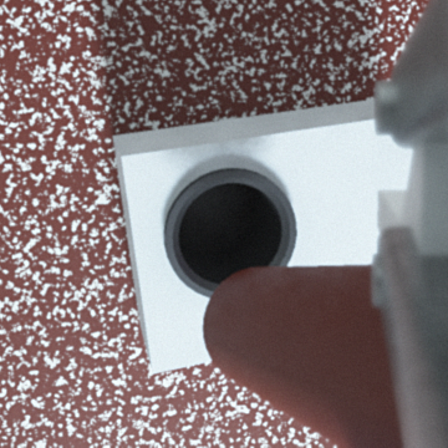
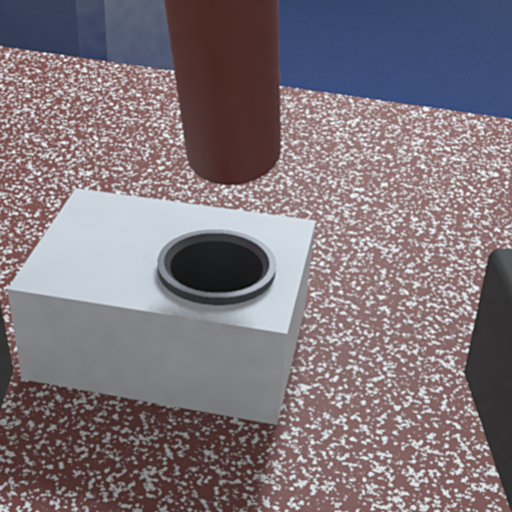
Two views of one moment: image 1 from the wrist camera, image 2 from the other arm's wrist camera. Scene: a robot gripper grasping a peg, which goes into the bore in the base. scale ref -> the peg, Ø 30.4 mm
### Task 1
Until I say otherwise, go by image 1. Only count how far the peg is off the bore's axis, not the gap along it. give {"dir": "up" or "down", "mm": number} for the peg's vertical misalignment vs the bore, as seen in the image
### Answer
{"dir": "down", "mm": 15.1}
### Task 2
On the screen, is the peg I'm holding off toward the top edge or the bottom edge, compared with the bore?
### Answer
bottom
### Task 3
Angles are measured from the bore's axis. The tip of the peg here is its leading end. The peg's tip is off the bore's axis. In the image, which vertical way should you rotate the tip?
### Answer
Up
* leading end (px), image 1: (260, 325)
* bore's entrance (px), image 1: (232, 236)
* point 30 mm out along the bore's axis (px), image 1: (255, 266)
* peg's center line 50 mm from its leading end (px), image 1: (318, 341)
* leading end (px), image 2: (233, 150)
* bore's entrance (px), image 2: (216, 261)
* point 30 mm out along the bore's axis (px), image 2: (219, 181)
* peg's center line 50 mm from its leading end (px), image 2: (222, 14)
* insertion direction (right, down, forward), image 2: [0.00, 0.75, 0.66]
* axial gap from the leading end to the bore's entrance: 33.1 mm
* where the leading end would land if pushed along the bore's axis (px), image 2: (229, 237)
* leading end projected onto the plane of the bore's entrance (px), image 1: (234, 284)
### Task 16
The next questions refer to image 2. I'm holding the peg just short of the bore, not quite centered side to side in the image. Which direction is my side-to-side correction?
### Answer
Leftward.
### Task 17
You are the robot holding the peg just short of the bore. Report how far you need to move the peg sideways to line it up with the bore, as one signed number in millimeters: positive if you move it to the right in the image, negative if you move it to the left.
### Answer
-3.9 mm
